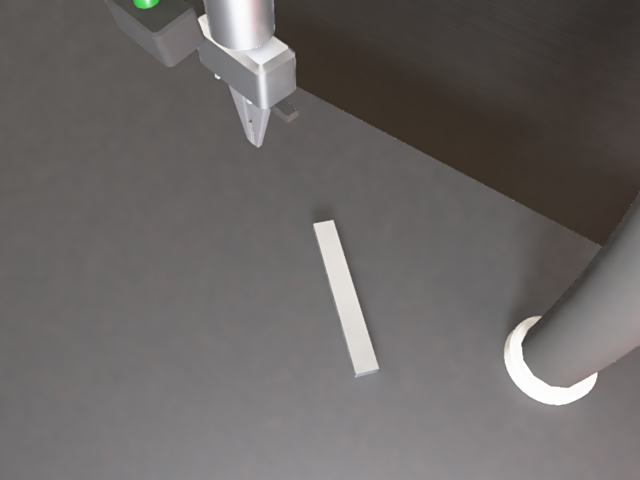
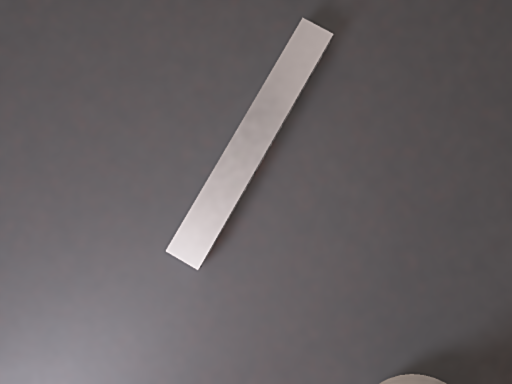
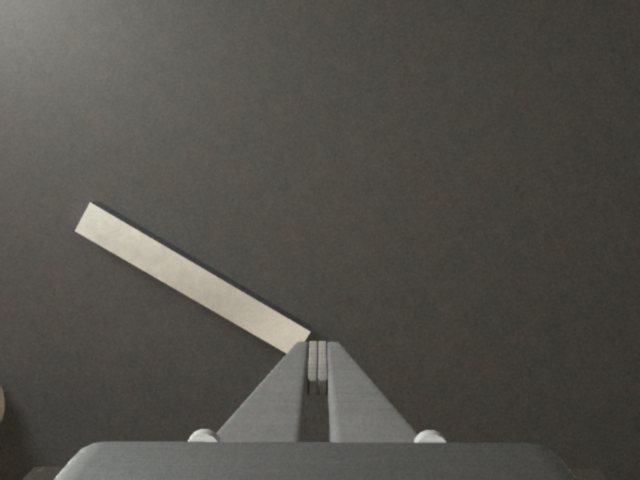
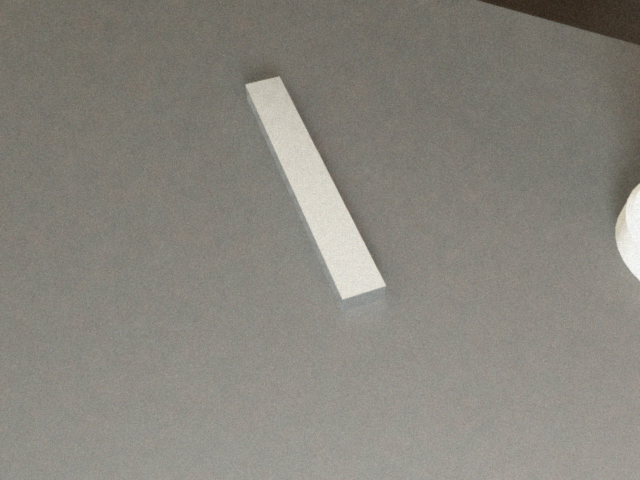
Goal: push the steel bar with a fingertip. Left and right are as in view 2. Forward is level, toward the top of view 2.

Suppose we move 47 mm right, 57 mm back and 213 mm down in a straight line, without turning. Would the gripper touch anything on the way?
Yes
